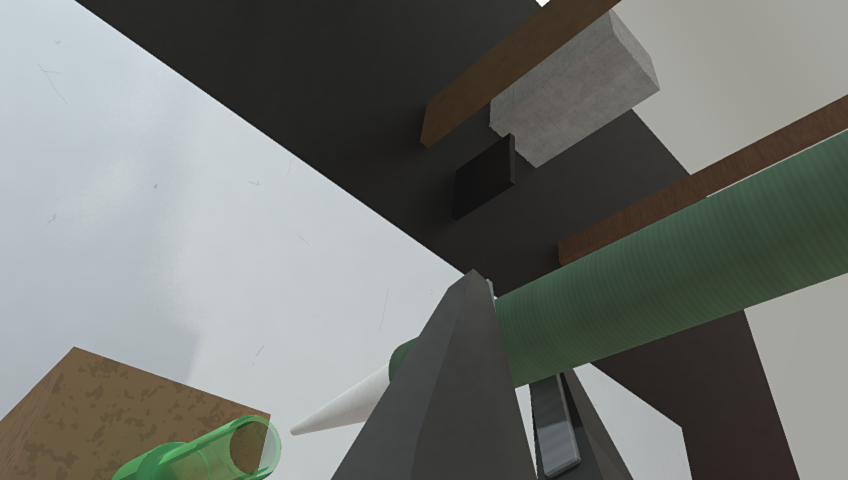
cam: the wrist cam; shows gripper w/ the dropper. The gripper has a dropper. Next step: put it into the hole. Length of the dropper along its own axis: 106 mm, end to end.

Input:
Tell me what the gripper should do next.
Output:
It's lined up and straight, so slide it straight in.
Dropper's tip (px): (294, 430)
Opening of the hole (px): (253, 447)
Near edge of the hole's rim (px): (230, 456)
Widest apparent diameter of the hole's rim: 54 px
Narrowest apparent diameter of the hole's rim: 47 px
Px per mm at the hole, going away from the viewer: 4.2
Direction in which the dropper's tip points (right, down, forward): [-0.69, 0.43, 0.59]
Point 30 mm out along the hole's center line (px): (331, 415)
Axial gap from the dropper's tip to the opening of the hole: 17.0 mm
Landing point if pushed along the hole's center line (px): (253, 447)
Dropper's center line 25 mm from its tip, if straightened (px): (369, 399)
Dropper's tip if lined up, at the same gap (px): (294, 430)
